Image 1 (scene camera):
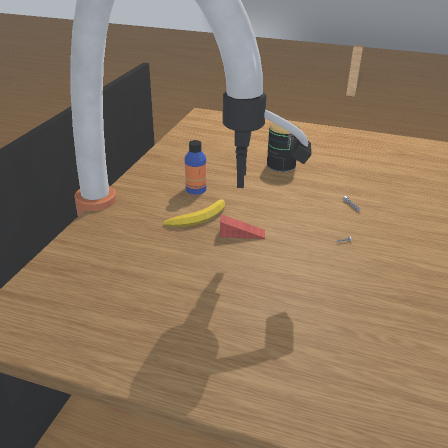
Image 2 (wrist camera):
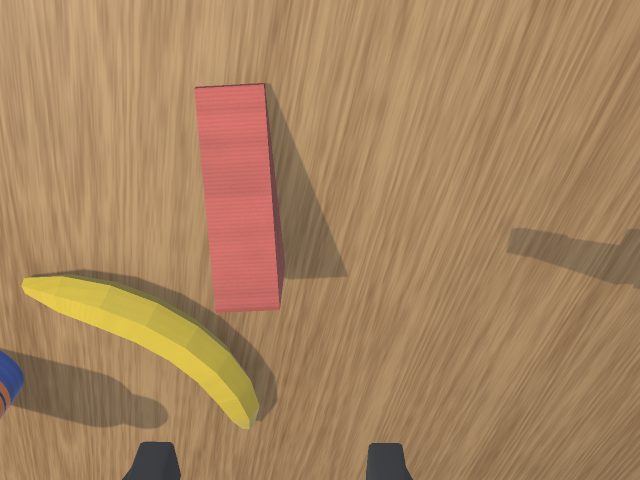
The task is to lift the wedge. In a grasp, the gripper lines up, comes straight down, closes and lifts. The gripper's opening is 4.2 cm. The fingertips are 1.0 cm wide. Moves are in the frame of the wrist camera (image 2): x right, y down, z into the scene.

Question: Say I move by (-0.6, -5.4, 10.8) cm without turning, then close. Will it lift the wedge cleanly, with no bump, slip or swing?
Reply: No.

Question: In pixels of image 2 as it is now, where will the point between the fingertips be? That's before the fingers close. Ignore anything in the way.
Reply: (284, 229)
